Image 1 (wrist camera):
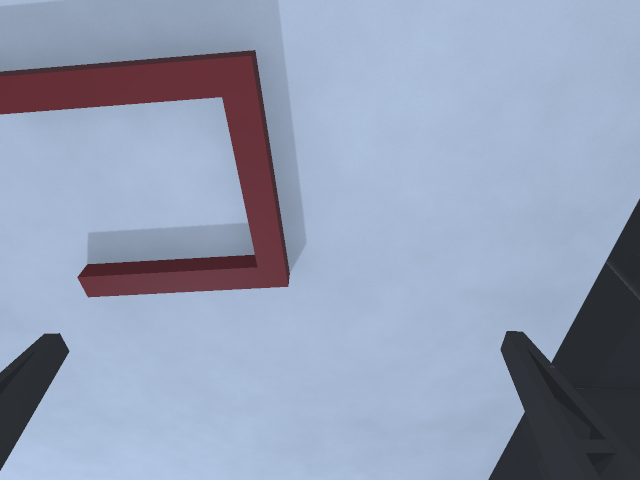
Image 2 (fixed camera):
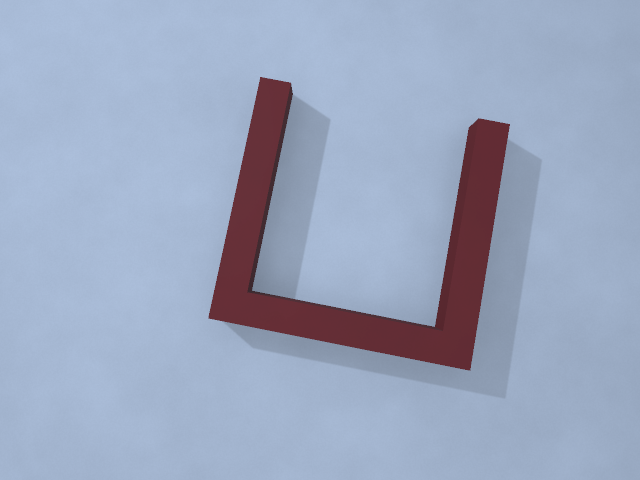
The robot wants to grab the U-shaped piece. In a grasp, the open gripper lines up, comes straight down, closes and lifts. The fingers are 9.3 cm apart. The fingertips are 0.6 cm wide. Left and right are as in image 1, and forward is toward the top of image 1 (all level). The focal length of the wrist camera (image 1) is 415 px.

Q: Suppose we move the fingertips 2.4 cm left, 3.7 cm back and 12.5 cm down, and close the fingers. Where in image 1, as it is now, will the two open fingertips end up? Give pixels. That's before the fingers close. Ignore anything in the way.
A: (169, 202) and (351, 200)

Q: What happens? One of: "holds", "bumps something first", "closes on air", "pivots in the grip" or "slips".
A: closes on air

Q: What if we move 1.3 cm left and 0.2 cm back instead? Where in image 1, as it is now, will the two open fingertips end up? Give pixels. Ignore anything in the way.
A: (6, 348) and (439, 346)

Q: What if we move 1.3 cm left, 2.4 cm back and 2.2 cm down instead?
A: (89, 340) and (409, 339)
